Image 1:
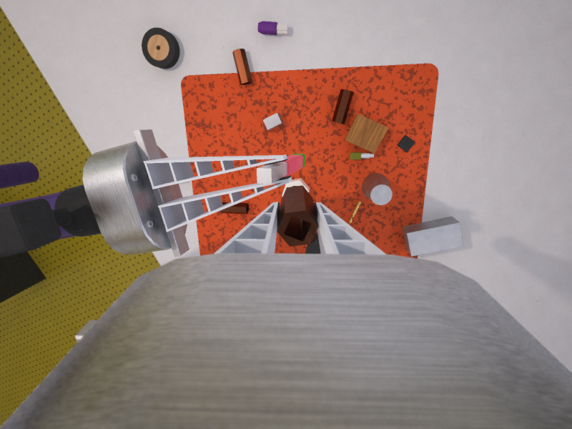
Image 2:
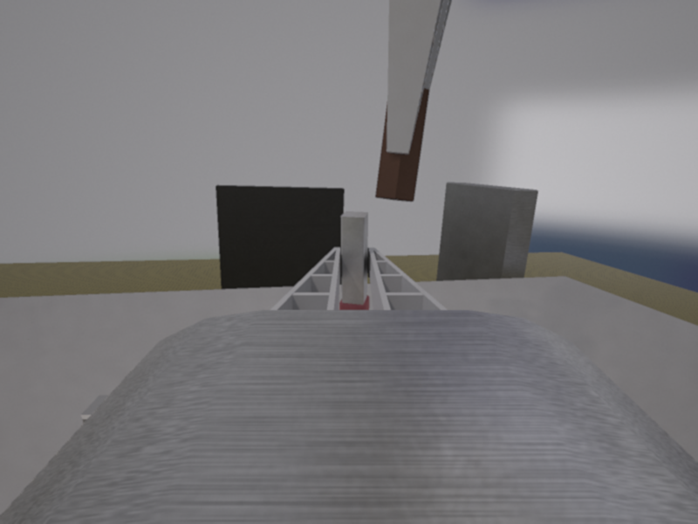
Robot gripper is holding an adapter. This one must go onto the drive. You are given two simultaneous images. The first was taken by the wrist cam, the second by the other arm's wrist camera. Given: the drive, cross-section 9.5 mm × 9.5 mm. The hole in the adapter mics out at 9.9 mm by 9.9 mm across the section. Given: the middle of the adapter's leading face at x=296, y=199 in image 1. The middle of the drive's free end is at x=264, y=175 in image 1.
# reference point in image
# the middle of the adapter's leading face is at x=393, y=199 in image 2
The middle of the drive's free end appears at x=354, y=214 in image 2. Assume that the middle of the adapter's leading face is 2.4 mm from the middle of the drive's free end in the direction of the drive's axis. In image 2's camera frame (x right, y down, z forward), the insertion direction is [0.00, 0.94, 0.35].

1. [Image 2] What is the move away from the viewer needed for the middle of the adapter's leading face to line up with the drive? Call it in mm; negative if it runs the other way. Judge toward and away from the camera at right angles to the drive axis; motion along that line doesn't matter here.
-19
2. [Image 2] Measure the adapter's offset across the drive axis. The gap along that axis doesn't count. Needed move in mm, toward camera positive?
19 mm
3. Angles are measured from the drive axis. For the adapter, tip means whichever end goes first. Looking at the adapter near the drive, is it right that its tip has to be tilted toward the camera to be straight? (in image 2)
No
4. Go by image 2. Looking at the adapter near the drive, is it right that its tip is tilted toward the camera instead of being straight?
Yes
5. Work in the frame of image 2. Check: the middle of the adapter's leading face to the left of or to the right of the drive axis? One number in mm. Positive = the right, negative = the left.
16
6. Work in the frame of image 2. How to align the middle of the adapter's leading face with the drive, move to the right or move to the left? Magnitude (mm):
Left, 16 mm
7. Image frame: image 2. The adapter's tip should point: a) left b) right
b
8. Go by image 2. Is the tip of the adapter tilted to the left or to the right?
The tip is tilted to the left.
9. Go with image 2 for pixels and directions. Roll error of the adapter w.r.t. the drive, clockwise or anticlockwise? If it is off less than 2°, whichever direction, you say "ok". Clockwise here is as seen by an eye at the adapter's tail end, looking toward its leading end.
Clockwise
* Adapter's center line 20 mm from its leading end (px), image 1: x=296, y=210
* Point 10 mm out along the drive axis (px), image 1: x=258, y=178
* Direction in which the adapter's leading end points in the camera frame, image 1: [0.02, -0.34, 0.94]
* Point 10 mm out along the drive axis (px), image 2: x=354, y=189
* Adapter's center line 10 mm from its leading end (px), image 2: x=397, y=176
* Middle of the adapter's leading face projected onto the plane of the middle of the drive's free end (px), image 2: x=393, y=205
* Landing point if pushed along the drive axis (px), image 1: x=297, y=198
